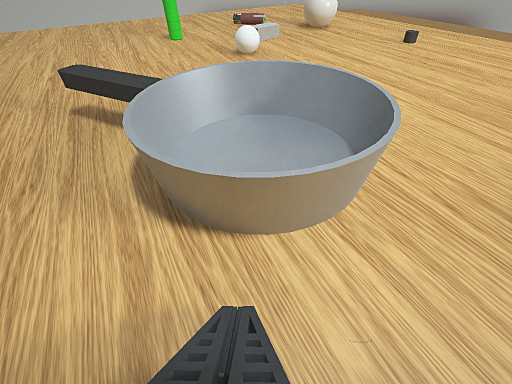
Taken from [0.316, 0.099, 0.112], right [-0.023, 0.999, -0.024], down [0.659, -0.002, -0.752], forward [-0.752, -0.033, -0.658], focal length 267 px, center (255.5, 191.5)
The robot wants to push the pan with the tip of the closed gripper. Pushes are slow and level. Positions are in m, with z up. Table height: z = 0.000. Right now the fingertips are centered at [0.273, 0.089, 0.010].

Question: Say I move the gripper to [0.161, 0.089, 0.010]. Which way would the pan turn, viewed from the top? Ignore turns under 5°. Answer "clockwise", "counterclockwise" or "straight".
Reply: straight
